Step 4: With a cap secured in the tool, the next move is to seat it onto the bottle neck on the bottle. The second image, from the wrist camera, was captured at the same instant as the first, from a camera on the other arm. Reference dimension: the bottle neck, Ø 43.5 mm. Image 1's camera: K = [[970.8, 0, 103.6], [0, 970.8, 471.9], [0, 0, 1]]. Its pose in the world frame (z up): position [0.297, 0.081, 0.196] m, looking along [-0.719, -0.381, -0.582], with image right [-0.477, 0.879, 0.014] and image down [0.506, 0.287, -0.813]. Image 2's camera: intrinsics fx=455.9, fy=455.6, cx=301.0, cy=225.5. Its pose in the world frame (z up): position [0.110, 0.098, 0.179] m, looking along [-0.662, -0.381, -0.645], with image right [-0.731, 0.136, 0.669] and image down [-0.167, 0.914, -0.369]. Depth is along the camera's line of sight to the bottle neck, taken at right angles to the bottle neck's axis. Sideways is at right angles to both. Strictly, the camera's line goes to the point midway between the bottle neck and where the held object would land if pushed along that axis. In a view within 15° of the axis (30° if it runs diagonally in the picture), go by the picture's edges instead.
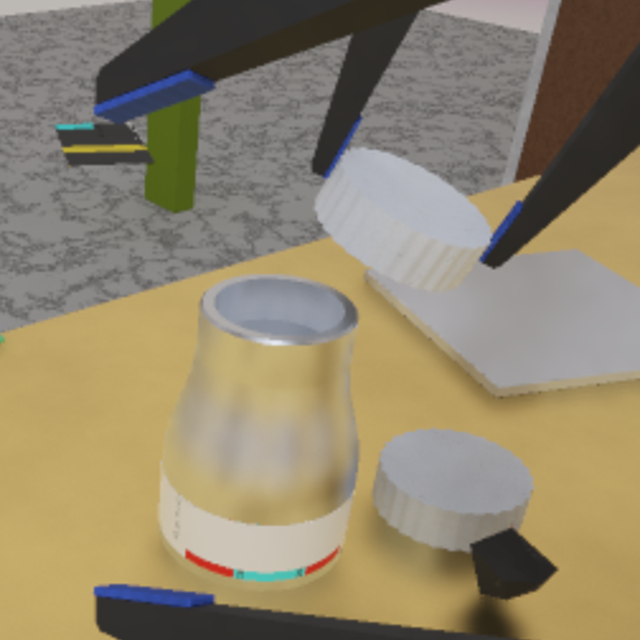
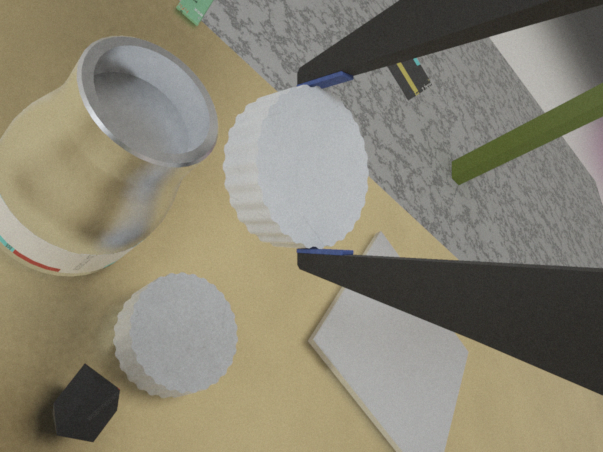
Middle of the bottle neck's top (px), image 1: (279, 305)
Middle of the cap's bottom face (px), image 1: (388, 239)
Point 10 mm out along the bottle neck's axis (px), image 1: (283, 271)
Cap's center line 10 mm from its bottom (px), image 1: (407, 210)
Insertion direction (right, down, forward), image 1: [-0.01, 0.81, 0.58]
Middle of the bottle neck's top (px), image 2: (156, 99)
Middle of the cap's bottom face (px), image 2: (285, 171)
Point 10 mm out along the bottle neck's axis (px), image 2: (173, 79)
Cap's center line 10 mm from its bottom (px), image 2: (307, 169)
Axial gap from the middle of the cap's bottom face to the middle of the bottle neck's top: 9 mm
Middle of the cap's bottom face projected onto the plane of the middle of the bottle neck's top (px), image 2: (268, 184)
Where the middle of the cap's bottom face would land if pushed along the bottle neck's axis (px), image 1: (382, 268)

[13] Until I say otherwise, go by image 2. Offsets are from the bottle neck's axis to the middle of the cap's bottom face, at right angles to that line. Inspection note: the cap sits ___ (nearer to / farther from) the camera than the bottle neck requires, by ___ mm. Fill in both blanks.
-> Farther from, 12 mm

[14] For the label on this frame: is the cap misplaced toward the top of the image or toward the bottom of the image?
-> Bottom

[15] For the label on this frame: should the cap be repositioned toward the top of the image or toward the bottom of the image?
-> Top

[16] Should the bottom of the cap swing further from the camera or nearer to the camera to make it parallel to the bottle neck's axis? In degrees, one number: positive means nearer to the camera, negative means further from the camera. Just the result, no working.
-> 15

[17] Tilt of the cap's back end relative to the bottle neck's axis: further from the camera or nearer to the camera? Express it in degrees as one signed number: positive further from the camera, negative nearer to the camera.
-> -15

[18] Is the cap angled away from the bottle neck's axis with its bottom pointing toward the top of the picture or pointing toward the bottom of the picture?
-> Up

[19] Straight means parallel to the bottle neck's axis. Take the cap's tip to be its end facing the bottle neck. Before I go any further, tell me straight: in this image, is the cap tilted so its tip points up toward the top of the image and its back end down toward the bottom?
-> Yes
